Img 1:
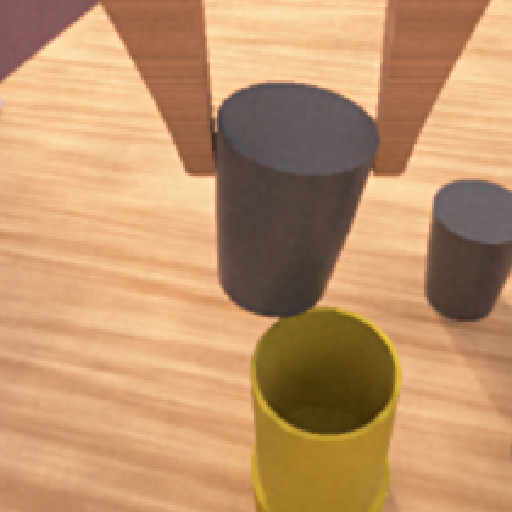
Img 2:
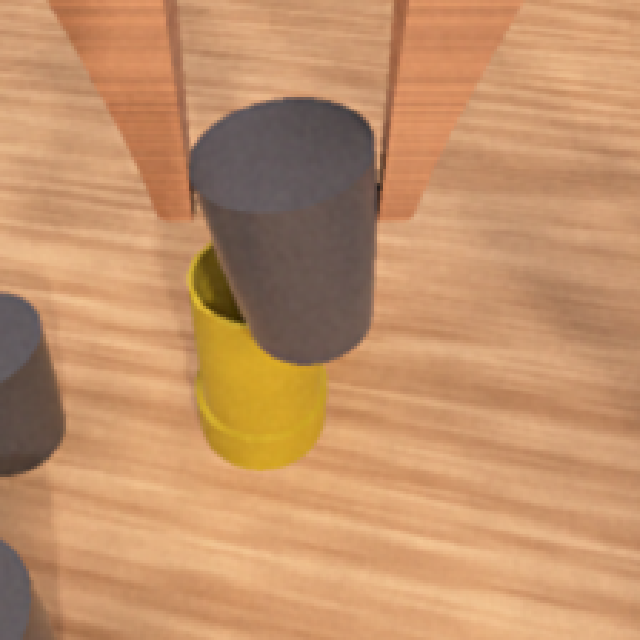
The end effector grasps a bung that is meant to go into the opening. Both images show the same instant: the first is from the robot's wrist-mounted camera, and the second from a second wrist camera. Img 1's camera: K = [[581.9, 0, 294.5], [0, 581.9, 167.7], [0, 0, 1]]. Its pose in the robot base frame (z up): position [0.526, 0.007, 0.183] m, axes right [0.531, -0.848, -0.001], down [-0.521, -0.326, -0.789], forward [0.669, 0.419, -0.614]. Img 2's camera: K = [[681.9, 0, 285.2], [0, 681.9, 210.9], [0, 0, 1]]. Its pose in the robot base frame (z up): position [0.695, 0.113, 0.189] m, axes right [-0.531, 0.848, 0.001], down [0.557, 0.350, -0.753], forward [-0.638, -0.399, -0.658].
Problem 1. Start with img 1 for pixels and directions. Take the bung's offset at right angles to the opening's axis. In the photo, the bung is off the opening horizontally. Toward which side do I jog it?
The right side

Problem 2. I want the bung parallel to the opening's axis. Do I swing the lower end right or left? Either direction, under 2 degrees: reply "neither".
Right

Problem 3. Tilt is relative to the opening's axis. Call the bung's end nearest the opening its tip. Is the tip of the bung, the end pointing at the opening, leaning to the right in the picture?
No

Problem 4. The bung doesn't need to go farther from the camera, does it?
No, it doesn't.

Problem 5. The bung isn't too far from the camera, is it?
Yes, it is.

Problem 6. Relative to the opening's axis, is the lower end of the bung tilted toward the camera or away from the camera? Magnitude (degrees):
Toward, 1 degree
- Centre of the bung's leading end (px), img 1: (273, 272)
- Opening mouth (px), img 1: (325, 366)
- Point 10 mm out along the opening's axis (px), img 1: (327, 341)
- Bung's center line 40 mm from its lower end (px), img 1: (295, 144)
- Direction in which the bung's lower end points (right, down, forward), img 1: [-0.14, 0.79, 0.60]
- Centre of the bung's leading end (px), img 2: (310, 312)
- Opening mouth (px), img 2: (257, 274)
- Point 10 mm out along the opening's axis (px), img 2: (256, 246)
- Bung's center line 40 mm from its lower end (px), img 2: (284, 173)
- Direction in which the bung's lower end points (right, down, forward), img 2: [0.14, 0.74, 0.66]
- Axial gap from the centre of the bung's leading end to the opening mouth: 9.5 mm
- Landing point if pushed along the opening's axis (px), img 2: (309, 339)
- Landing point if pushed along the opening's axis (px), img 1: (274, 297)
